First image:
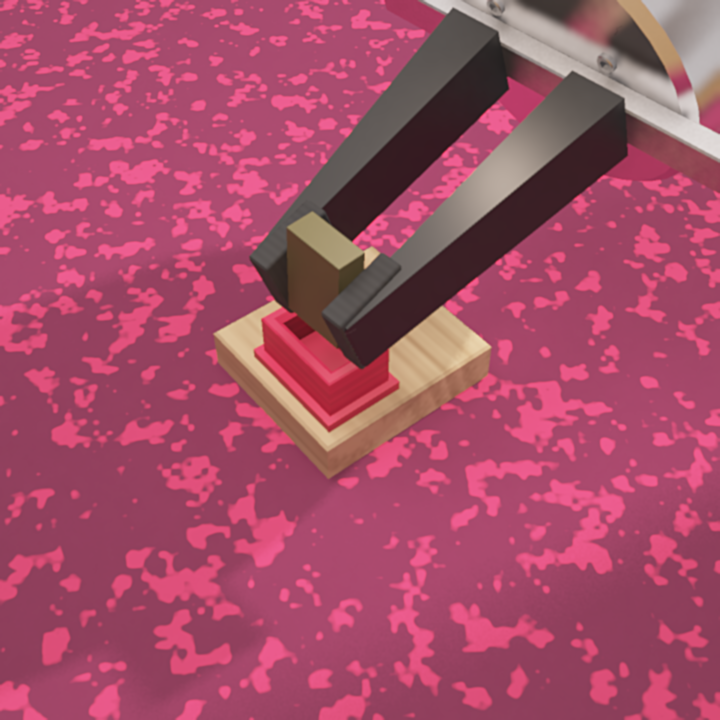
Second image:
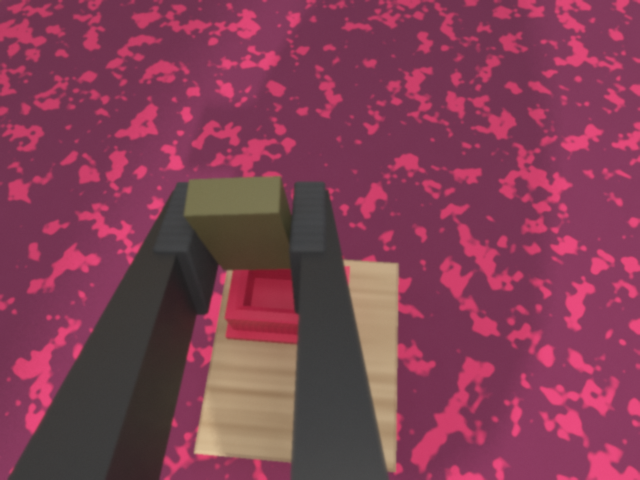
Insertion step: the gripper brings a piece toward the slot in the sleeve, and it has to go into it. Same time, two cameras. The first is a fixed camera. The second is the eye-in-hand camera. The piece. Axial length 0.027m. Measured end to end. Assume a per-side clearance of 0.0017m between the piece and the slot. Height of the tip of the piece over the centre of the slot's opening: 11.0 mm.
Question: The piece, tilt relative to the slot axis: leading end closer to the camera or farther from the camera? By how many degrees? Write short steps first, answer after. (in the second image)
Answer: If it were straight, the piece would be seen about 25° from end-on
It's seen about 26° from end-on
Its back end leans 26 - 25 = 1° farther from the camera, so its leading end points closer to the camera
=> Closer, 1 deg
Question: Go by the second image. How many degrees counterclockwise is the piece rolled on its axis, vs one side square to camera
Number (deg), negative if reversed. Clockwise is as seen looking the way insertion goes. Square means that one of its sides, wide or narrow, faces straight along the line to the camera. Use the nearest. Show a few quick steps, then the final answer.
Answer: Across its leading end, its midline runs from (225,255) to (297,253)
Square to the camera, that would run from (227,270) to (294,238)
So it's rolled about 27° clockwise
=> -27
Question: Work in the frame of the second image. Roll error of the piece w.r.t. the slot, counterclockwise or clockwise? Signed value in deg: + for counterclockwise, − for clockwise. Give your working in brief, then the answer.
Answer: Across its leading end, its midline runs from (225,255) to (297,253)
Matched to the slot, that would run from (225,252) to (297,256)
So it's rolled about 5° counterclockwise
=> 5
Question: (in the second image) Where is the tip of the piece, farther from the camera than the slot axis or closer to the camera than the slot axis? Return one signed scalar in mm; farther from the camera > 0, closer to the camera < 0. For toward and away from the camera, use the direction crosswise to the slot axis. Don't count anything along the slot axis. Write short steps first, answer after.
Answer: The second image: leading end at (261,254), slot at (285,285)
The first image: leading end at (324,320), slot at (324,332)
Let g be the gap along the axis, d the offset away from the second image's camera, and s the offset to the right in the second image
s ≈ -3.3 mm
In the second image it looks 8.6 mm out along the axis: 0.34 g + 0.94 d + 0.04 s = 8.6
In the first image it looks 2.9 mm out along the axis: 0.68 g - 0.63 d + 0.37 s = 2.9
Solving: g = 11.0 mm, d = 5.3 mm
=> 5.3
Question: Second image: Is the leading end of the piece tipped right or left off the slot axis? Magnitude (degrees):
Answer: Right, 3 deg
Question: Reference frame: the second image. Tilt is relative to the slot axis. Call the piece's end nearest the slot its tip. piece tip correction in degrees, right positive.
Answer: -3
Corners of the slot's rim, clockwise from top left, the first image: (282,319), (317,299), (367,346), (332,367)
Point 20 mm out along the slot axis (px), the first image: (322,274)
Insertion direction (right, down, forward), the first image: [0.00, 0.66, 0.75]
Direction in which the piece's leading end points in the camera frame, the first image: [-0.03, 0.63, 0.78]
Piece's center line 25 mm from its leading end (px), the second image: (235,200)
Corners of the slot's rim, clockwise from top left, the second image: (248,262), (327,268), (324,310), (241,304)
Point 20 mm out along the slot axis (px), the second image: (276,254)
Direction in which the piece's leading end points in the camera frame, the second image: [0.07, 0.42, 0.90]
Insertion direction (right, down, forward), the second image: [0.02, 0.42, 0.91]
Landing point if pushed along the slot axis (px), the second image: (267,271)
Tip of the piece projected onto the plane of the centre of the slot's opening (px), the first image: (325,351)
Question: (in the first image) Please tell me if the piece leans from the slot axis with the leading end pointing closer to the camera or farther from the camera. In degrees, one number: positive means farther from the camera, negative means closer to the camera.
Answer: 2
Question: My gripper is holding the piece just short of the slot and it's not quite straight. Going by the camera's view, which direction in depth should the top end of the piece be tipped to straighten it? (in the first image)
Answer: Away from the camera
